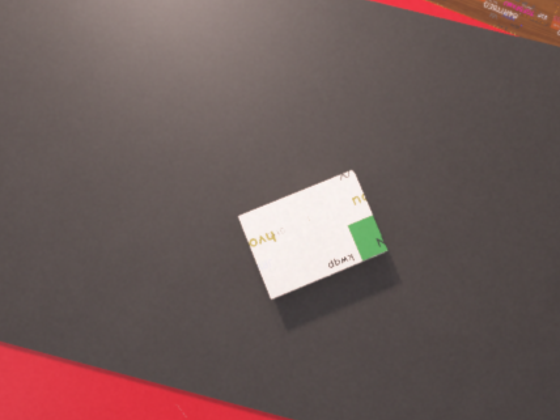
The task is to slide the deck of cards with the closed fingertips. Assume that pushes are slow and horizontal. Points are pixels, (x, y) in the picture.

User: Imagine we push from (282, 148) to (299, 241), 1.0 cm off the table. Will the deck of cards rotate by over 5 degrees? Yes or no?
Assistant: Yes

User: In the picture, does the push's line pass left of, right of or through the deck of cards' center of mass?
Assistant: Left of it

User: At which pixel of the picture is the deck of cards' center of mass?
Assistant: (313, 234)

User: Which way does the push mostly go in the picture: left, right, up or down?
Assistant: down
